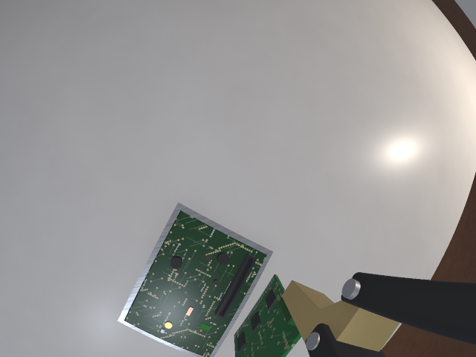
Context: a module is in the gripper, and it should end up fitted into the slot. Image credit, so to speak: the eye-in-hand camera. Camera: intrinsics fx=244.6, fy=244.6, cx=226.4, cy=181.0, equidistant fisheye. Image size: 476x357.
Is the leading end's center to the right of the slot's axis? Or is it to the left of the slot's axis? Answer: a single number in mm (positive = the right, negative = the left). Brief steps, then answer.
Leading end at (254, 306), slot at (236, 288)
Gap along the axis ≈ 34.1 mm
Pushed straight in, it lands at (241, 289)
Its miss has a component of 5.3 px to the right
Scale that way ≈ 1.48 px/mm
Offset = 5.3 / 1.48 = 3.6 mm
Answer: 3.6
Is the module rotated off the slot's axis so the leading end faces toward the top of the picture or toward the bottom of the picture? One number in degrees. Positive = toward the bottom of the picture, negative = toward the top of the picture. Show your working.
Leading end at (254, 306)
30 mm back along its center line: (262, 339)
If it were straight, that would be at (273, 330)
The difference has a component of 7.9 px toward the bottom of the picture
At about 1.95 px/mm, that's 7.9 / 1.95 = 4.1 mm
Its tail end leans asin(4.1 / 30) = 8° that way, so its leading end points toward the top of the picture
Answer: -8
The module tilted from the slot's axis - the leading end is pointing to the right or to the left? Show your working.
Leading end at (254, 306)
30 mm back along its center line: (262, 339)
If it were straight, that would be at (273, 330)
The difference has a component of 10.3 px to the left
At about 2.25 px/mm, that's 10.3 / 2.25 = 4.6 mm
Its tail end leans asin(4.6 / 30) = 9° that way, so its leading end points to the right
Answer: right
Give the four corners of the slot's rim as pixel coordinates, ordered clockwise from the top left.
(250, 258), (253, 260), (222, 316), (219, 314)
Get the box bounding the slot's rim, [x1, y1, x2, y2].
[219, 258, 253, 316]
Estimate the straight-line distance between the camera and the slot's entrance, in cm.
16.7 cm
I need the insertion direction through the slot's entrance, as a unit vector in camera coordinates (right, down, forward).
[-0.15, 0.13, 0.98]
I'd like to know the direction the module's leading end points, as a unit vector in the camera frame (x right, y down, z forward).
[0.00, 0.00, 1.00]
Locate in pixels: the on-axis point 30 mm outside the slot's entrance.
(246, 303)
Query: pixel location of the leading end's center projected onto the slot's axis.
(248, 306)
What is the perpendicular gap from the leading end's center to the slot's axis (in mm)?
3.7
